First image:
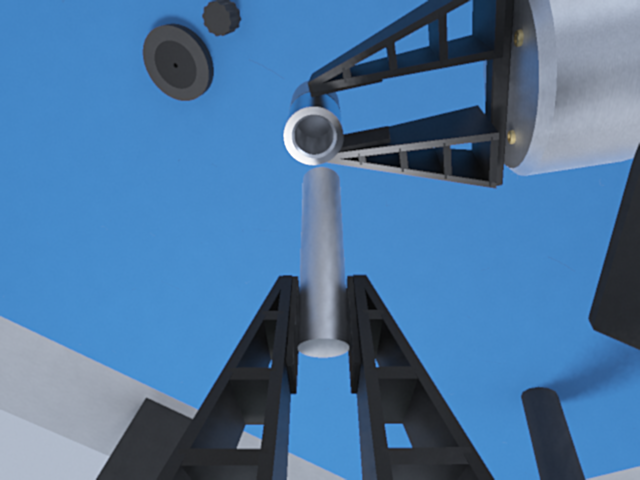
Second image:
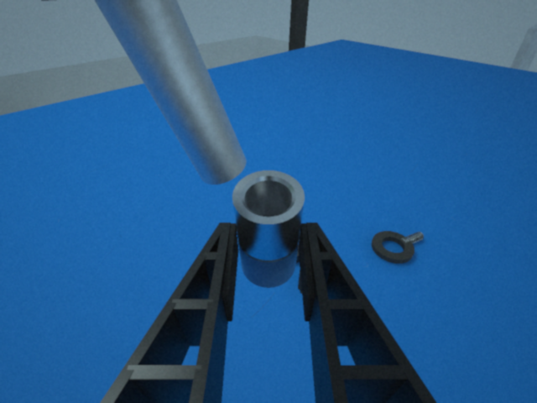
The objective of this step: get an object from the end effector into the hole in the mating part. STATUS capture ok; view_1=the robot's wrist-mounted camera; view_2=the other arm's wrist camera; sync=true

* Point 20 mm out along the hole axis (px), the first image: (313, 158)
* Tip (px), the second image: (223, 167)
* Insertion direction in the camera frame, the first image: [0.00, -0.59, 0.81]
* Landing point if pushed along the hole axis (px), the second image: (227, 194)
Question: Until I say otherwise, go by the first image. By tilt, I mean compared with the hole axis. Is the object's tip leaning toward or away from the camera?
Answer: It's leaning toward the camera.
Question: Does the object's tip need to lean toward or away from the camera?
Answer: It needs to lean away from the camera.
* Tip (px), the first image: (321, 181)
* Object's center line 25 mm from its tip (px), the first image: (322, 233)
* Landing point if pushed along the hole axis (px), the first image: (321, 167)
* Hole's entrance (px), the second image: (268, 195)
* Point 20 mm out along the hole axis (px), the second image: (268, 144)
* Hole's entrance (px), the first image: (313, 137)
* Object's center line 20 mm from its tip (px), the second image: (191, 105)
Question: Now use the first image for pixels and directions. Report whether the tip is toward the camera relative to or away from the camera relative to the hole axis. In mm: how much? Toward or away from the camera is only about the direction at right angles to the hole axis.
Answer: 12.6 mm away
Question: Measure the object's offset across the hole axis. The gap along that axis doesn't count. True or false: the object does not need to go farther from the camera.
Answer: True
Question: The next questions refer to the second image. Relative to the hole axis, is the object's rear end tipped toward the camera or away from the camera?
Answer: Away
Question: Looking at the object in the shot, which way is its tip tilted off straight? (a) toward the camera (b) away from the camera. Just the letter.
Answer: a
